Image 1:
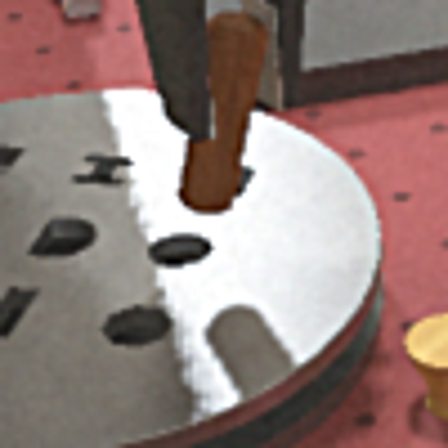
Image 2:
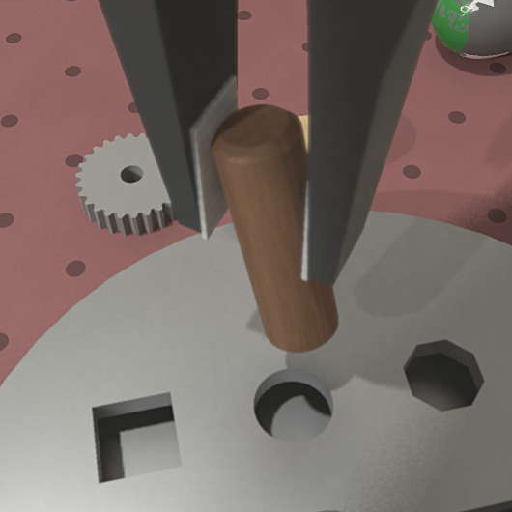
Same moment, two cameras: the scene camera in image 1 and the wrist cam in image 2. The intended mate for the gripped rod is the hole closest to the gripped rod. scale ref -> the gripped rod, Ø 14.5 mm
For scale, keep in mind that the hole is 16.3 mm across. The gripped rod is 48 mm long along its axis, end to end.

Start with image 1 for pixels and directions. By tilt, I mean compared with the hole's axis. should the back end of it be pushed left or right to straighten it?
left

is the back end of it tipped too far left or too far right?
right

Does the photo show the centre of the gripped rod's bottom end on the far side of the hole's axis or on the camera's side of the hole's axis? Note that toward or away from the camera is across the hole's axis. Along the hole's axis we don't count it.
camera's side

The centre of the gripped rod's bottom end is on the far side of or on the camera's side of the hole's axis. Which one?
camera's side

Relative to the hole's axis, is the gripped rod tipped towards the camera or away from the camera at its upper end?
away

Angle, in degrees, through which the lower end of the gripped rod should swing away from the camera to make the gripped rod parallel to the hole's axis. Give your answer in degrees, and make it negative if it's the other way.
3

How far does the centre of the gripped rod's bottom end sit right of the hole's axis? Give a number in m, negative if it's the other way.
0.006

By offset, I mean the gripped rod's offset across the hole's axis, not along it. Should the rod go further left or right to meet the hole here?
left

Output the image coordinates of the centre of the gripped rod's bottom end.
[203, 206]

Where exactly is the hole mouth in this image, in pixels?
[180, 249]

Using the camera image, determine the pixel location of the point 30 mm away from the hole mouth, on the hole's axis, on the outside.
[169, 143]

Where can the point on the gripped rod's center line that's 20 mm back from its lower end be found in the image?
[218, 131]

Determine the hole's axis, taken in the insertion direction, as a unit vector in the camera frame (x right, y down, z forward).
[0.03, 0.86, 0.51]

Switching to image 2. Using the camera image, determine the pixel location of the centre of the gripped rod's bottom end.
[302, 328]

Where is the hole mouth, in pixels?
[293, 404]

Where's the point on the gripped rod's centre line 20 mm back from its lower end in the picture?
[285, 256]

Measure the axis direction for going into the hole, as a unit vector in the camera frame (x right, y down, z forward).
[0.00, 0.59, 0.81]

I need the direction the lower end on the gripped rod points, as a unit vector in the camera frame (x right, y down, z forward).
[0.18, 0.72, 0.67]

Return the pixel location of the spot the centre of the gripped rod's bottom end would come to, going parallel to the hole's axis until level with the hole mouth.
[300, 365]

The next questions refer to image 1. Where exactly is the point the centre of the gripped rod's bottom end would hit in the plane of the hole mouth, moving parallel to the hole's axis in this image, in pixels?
[208, 260]
